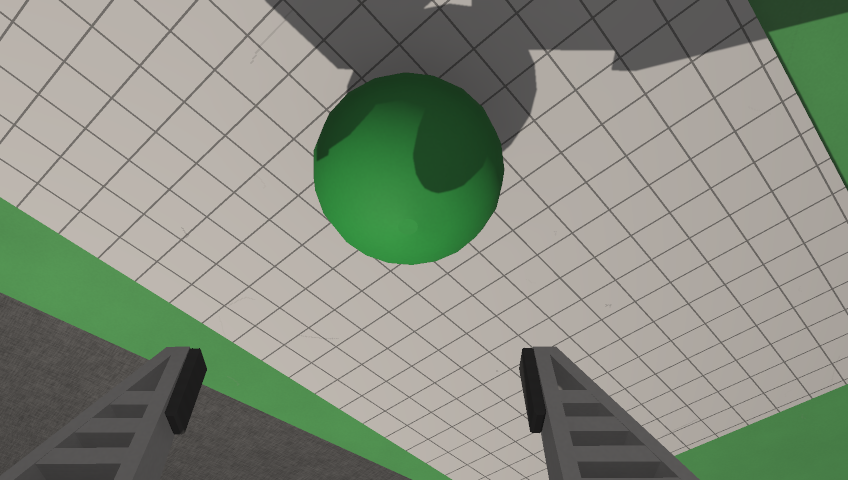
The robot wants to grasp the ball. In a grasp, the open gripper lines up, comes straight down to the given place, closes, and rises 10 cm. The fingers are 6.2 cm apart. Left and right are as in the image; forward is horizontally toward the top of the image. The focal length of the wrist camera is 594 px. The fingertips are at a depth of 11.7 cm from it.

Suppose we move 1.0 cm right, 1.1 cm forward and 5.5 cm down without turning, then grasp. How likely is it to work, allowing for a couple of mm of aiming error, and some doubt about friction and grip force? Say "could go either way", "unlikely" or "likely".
likely

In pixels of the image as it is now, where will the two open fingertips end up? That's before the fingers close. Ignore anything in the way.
(295, 162) and (534, 163)

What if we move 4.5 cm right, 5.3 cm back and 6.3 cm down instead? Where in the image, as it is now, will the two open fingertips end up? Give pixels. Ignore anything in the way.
(429, 316) and (612, 316)

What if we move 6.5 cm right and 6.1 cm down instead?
(502, 186) and (723, 187)

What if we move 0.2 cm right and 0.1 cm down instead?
(217, 355) and (531, 354)

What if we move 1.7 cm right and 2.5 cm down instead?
(310, 273) and (579, 273)

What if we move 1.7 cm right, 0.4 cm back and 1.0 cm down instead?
(301, 331) and (589, 330)

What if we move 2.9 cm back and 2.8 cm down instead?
(259, 349) and (494, 349)

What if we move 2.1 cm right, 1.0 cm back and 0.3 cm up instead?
(317, 401) and (622, 400)
